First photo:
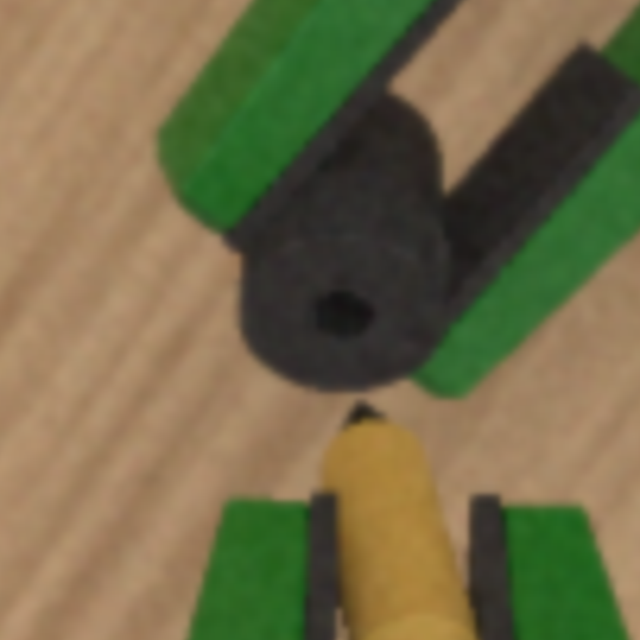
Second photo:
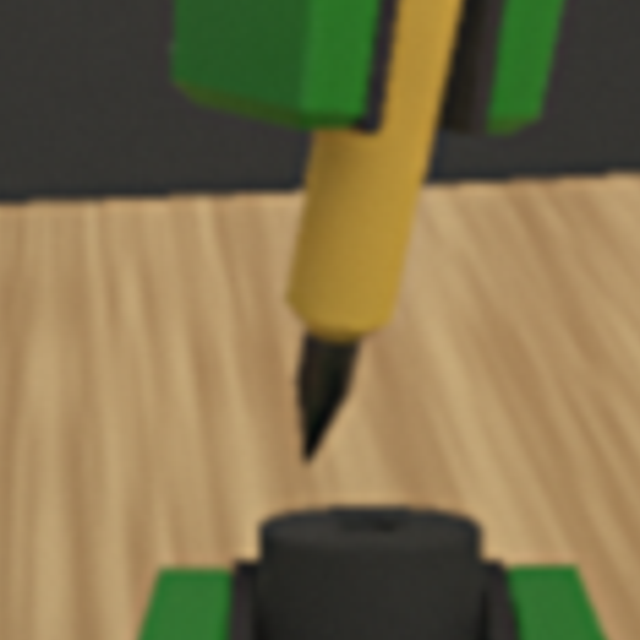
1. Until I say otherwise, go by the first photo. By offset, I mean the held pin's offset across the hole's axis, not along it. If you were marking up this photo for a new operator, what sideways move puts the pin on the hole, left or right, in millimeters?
Left, 2 mm
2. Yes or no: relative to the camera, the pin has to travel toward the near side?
Yes
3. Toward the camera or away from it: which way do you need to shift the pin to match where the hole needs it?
Toward
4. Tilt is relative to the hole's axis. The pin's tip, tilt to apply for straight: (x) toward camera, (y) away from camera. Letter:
x
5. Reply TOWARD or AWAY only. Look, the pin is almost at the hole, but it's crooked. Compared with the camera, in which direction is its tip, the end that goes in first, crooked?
AWAY
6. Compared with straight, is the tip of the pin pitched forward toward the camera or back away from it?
The tip is pitched back away from the camera.
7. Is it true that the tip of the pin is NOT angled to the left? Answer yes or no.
no
